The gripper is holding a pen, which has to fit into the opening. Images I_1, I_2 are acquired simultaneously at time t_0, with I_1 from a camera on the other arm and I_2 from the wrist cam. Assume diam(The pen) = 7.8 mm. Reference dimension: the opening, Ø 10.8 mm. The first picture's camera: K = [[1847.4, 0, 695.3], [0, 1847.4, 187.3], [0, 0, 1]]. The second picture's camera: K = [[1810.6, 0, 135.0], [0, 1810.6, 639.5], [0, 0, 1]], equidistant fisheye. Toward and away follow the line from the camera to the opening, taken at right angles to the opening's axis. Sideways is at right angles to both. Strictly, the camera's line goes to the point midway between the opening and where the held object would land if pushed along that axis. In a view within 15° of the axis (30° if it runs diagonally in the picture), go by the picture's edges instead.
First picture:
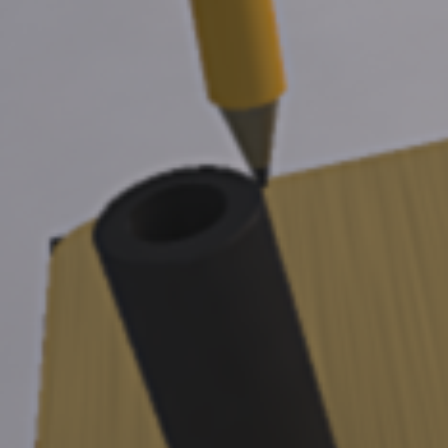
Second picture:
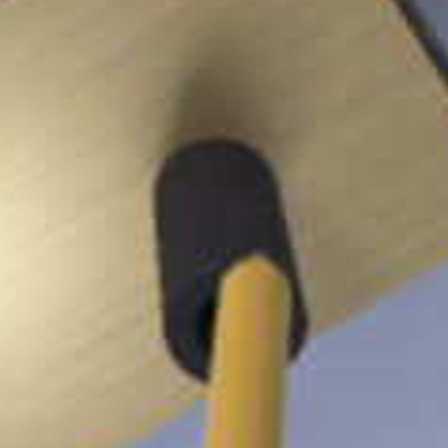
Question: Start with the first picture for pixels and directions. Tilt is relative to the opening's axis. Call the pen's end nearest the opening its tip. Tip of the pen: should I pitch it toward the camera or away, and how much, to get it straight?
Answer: Away, 4°
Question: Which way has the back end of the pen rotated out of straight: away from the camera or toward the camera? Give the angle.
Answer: Away from the camera, 4°
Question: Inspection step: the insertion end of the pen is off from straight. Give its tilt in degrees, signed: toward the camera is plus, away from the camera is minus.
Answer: 4°
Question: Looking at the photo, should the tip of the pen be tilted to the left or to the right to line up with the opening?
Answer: To the right.
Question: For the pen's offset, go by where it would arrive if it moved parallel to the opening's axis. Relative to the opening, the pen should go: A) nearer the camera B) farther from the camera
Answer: B
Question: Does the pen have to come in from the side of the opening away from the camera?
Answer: No
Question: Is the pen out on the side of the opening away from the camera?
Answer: No
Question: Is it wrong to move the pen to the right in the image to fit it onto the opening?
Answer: Yes
